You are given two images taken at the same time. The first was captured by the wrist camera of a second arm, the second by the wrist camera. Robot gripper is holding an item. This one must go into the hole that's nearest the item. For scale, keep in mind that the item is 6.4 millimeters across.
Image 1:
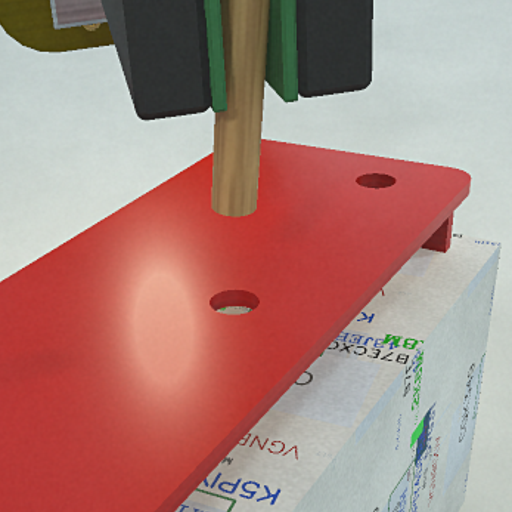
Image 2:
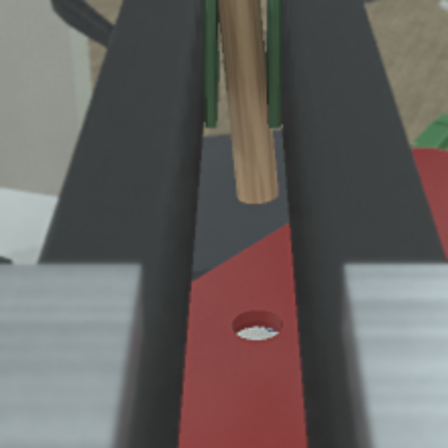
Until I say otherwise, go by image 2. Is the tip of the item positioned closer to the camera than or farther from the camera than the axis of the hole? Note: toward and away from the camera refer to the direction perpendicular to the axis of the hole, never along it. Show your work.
Image 2: tip at (257, 194), hole at (257, 324)
Image 1: tip at (233, 206), hole at (234, 301)
Let g be the gap along the axis, d the offset away from image 2's camera, and s the offset to the right in image 2
s ≈ 0.8 mm
In image 2 it looks 19.2 mm out along the axis: 0.83 g + 0.56 d = 19.2
In image 1 it looks 13.4 mm out along the axis: 0.87 g - 0.49 d - 0.09 s = 13.4
Solving: g = 19.0 mm, d = 6.2 mm
=> Farther

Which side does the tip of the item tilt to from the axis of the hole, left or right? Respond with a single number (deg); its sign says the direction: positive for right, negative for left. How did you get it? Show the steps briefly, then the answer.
Tip at (257, 194)
30 mm back along its center line: (239, 7)
If it were straight, that would be at (252, 9)
The difference has a component of 12.7 px left
At about 6.84 px/mm, that's 12.7 / 6.84 = 1.9 mm
Its back end leans asin(1.9 / 30) = 4° that way, so its tip points right
=> 4

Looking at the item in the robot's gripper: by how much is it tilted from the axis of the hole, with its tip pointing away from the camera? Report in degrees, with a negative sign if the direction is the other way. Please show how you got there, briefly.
If it were straight, the item would be seen about 63° from end-on
It's seen about 65° from end-on
Its back end leans 65 - 63 = 2° farther from the camera, so its tip points closer to the camera
=> -2
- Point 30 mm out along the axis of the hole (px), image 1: (229, 117)
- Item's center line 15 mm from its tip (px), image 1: (239, 103)
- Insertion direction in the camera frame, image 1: [0.08, 0.87, 0.49]
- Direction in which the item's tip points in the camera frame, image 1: [0.02, 0.85, 0.53]
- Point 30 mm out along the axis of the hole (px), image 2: (251, 146)
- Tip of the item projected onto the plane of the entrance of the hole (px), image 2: (261, 302)
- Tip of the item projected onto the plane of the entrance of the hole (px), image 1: (237, 321)
